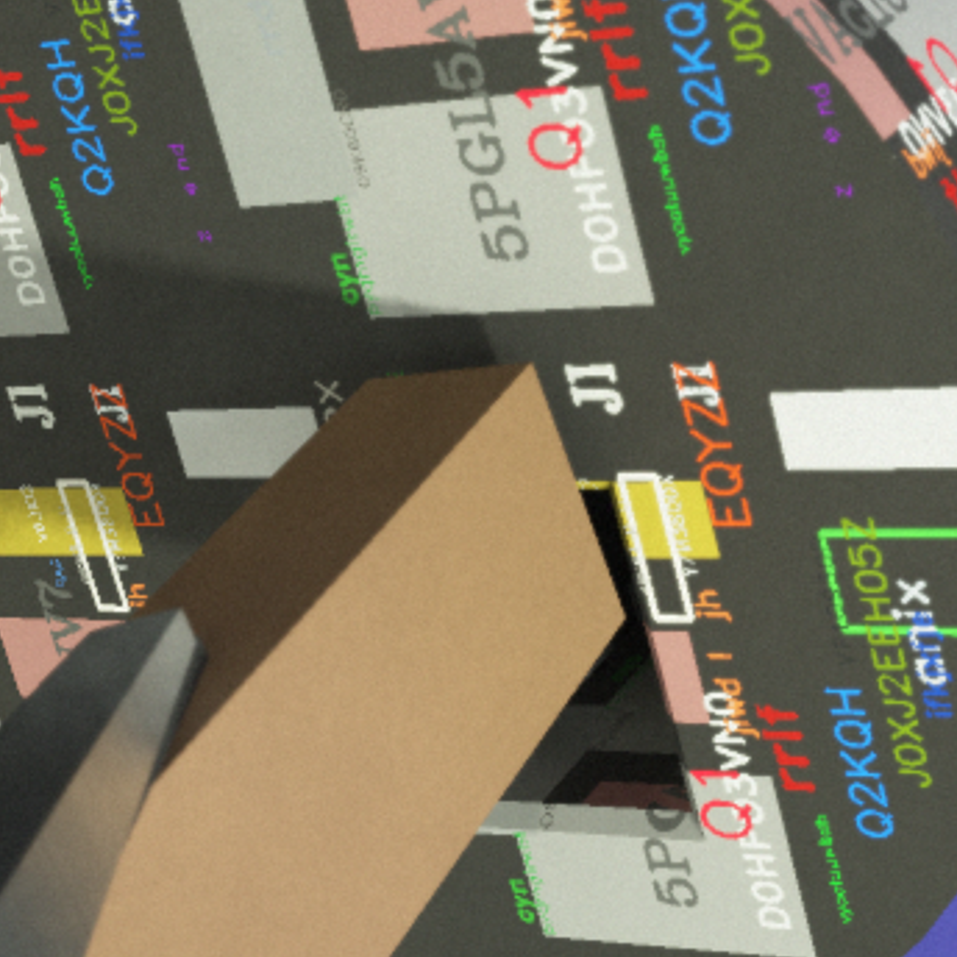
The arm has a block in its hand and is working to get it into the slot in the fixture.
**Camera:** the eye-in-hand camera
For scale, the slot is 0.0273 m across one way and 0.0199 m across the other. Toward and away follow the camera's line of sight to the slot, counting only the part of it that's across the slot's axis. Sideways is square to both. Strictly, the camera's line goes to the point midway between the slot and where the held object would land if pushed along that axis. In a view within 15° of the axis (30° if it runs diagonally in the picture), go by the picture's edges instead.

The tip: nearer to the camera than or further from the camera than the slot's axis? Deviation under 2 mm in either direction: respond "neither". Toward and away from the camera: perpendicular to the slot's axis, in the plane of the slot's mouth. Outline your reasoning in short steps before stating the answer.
Tip at (498, 497), slot at (529, 660)
Gap along the axis ≈ 4.0 mm
Pushed straight in, it lands at (526, 472)
Its miss has a component of 127.4 px nearer to the camera
Scale that way ≈ 10.06 px/mm
Offset = 127.4 / 10.06 = 12.7 mm
=> nearer

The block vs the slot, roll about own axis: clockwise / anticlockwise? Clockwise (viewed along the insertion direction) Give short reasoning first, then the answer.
Across its tip, its midline runs from (449, 369) to (544, 621)
Matched to the slot, that would run from (454, 369) to (539, 621)
So it's rolled about 2° anticlockwise
=> anticlockwise

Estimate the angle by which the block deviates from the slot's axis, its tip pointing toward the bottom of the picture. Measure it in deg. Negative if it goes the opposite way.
-6

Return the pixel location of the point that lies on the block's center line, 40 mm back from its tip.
(186, 871)

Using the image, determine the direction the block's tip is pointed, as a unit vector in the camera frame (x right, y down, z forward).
[0.33, -0.42, 0.85]

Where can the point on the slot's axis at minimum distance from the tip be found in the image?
(501, 688)

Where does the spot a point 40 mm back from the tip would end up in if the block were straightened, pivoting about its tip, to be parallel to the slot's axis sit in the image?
(139, 818)
